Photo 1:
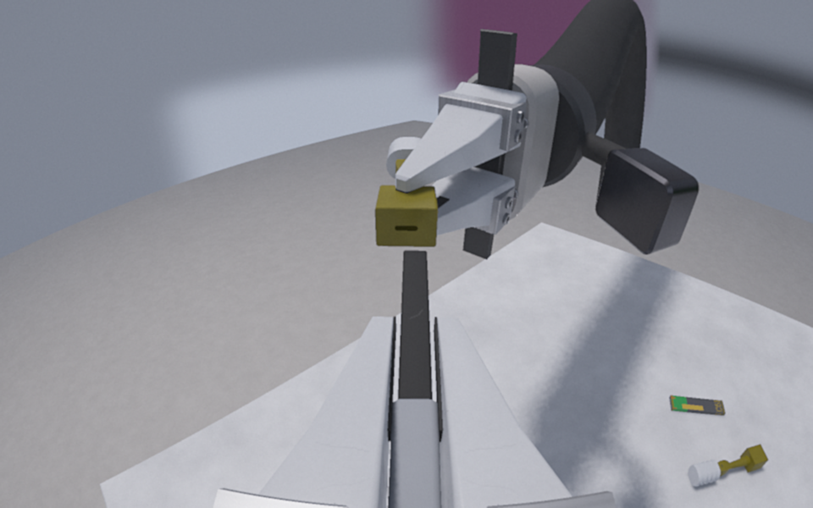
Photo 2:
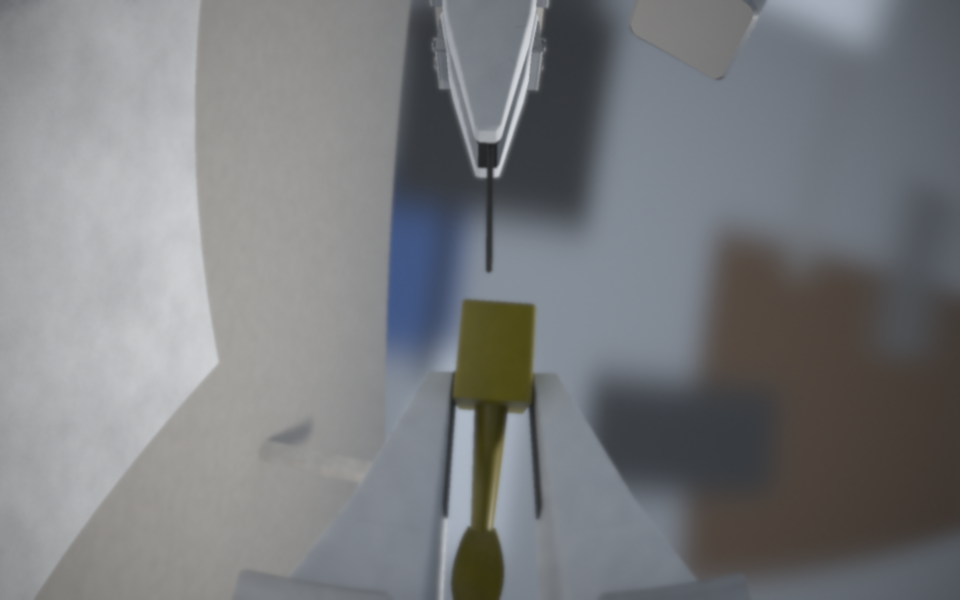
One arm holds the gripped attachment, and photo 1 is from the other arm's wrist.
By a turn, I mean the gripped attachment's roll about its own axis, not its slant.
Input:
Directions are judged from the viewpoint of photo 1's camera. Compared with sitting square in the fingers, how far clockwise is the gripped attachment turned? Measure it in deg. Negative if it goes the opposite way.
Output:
0
